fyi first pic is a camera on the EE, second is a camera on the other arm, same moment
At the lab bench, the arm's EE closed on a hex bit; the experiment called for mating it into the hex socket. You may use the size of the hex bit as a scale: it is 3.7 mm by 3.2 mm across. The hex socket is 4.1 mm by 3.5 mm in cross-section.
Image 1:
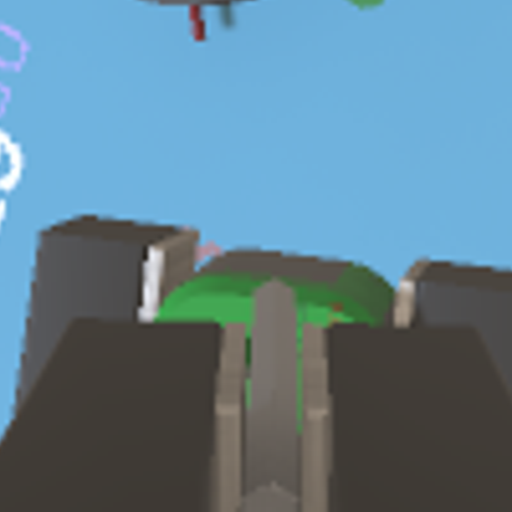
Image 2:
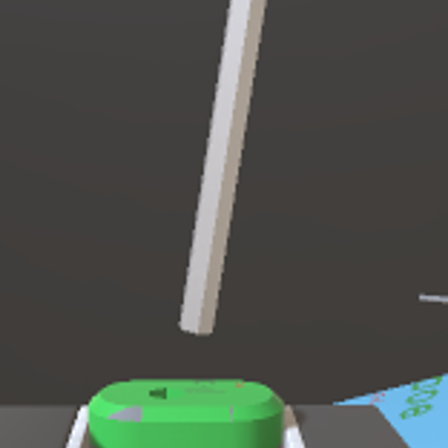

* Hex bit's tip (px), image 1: (274, 300)
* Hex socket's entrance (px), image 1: (241, 357)
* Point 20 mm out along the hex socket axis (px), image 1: (194, 412)
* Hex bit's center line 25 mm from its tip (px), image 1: (273, 379)
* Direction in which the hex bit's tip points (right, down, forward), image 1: [-0.01, -0.15, 0.99]
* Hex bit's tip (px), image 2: (195, 330)
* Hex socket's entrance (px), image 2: (166, 393)
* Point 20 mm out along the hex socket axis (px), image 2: (165, 191)
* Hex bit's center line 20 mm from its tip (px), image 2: (226, 136)
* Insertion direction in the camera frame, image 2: [-0.01, 0.98, 0.22]
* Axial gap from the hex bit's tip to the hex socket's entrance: 5.0 mm
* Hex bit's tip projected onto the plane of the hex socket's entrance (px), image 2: (195, 377)
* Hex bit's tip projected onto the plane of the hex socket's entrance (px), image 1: (284, 289)

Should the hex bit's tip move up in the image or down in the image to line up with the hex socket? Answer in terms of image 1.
Down

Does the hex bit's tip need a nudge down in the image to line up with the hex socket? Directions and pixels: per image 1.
Yes

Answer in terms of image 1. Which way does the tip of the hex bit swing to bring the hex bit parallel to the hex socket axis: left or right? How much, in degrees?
9° right

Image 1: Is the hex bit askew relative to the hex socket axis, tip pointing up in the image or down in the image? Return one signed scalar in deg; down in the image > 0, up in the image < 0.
-2

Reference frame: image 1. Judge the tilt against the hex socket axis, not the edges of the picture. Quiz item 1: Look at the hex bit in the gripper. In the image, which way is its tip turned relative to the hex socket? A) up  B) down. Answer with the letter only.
A

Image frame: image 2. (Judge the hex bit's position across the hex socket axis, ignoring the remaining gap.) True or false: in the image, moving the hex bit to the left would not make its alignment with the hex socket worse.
True

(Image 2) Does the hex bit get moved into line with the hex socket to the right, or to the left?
left
